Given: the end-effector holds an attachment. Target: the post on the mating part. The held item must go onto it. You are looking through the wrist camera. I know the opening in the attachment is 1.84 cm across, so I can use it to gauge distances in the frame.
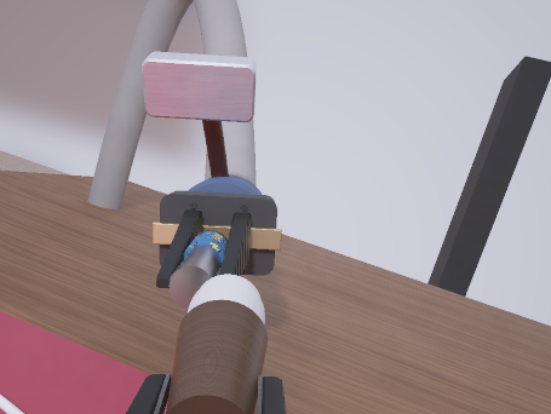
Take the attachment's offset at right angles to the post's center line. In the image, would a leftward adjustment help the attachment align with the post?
Yes

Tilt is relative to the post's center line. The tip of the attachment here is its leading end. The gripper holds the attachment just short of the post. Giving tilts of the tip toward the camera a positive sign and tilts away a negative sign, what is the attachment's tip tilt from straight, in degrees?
+11°
